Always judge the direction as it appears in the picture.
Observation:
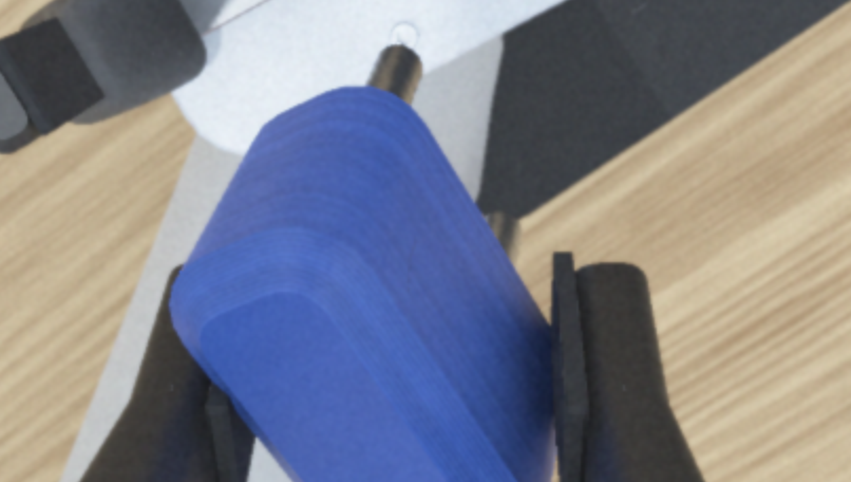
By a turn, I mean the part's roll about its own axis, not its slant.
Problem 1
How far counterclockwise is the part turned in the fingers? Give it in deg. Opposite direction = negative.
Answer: 29
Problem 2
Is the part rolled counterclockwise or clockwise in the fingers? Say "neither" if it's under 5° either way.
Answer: Counterclockwise
